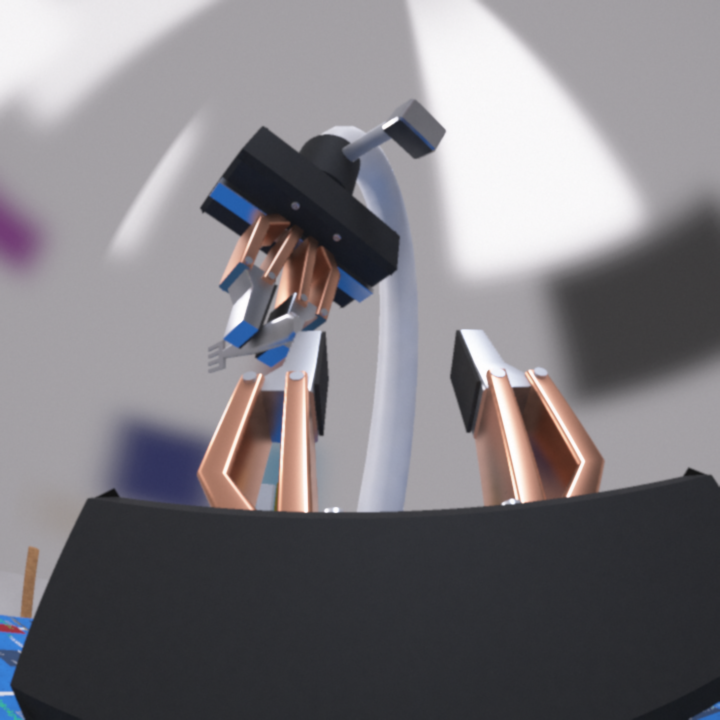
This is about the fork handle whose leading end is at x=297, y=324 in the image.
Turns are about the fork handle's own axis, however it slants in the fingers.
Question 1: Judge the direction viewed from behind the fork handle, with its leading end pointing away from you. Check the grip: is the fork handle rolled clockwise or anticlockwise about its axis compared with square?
Clockwise
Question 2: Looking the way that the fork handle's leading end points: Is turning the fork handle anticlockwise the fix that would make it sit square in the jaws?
Yes
